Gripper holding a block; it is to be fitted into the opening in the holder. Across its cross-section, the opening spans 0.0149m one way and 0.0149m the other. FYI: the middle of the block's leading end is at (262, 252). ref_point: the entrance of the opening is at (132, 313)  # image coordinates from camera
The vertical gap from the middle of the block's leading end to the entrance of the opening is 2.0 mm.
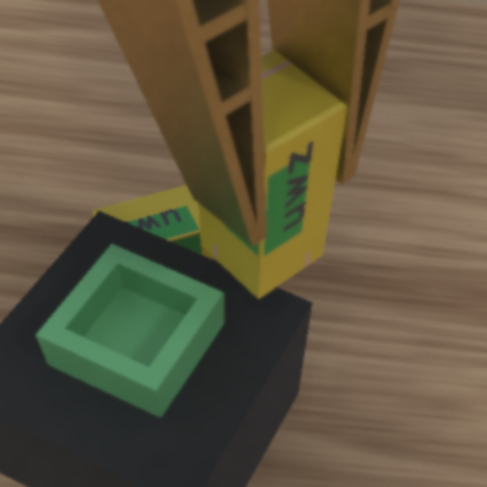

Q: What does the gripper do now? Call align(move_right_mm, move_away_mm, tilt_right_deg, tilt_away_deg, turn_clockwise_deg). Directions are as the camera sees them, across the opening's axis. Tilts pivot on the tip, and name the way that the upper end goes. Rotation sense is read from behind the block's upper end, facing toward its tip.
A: align(-21.3, -9.7, 0, 0, -21)
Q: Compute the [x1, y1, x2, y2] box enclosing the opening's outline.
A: [64, 263, 197, 367]
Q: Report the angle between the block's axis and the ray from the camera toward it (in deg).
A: 41.2
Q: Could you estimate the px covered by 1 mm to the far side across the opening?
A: 5.1
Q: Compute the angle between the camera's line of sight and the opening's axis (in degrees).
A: 37.4
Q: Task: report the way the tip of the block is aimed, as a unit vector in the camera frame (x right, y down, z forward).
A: [-0.09, 0.48, 0.87]
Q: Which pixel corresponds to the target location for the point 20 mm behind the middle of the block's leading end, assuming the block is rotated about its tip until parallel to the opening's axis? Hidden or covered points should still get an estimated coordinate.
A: (267, 156)
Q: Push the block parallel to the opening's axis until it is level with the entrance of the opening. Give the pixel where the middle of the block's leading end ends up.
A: (261, 260)
